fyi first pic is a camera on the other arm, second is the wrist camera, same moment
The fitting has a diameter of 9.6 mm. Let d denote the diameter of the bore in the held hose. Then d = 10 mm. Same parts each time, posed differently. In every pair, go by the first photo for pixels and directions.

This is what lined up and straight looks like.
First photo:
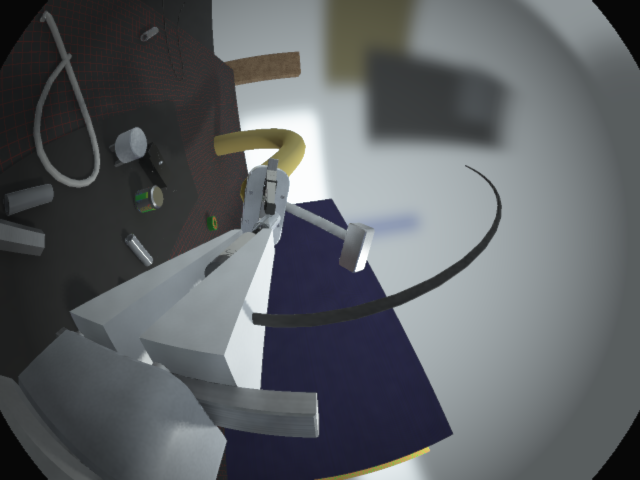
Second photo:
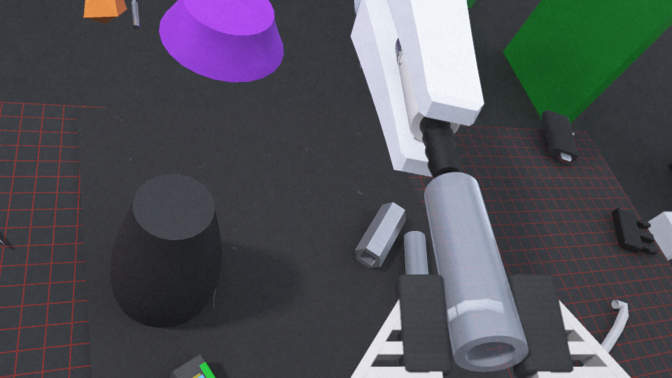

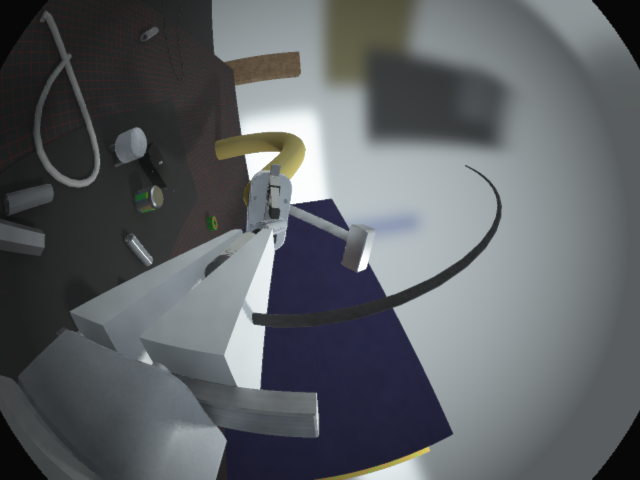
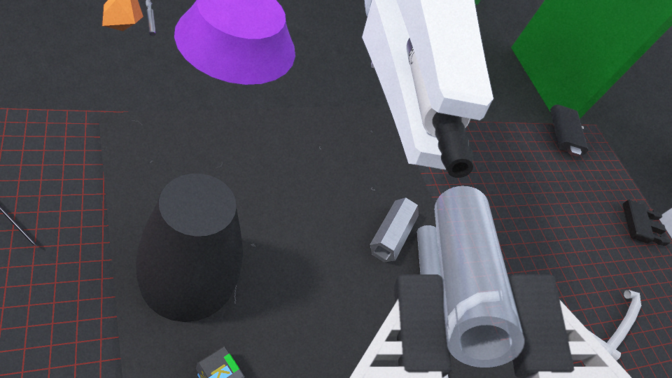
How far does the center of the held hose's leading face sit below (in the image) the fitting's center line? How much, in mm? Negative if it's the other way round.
1.6
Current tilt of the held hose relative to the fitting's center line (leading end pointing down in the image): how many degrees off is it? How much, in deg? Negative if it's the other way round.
-8
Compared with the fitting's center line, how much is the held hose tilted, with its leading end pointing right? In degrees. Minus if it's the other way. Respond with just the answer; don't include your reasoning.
-10
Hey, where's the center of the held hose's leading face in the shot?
[261, 230]
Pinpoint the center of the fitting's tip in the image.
[259, 233]
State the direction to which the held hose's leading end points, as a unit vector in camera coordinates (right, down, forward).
[-0.18, 0.16, -0.97]

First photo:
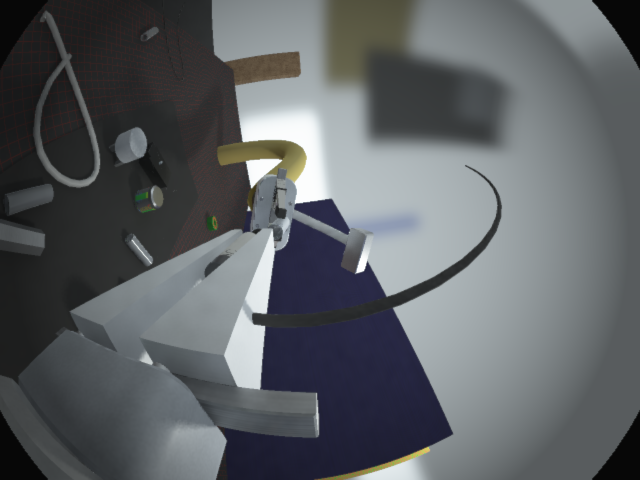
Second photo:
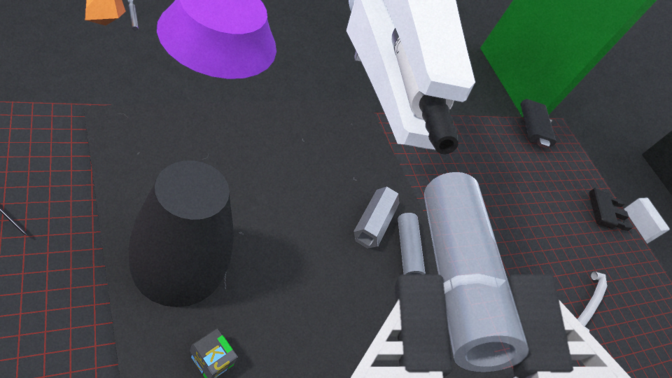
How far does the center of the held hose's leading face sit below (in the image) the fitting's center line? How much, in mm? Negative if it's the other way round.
7.7
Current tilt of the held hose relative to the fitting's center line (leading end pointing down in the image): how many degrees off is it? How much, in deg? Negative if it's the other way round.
-3
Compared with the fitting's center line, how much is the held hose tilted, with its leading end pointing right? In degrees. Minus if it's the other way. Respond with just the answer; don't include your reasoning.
1
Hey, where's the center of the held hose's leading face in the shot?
[275, 232]
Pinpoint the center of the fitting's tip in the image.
[259, 233]
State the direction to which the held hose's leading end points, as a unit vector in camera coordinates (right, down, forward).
[0.00, 0.26, -0.96]
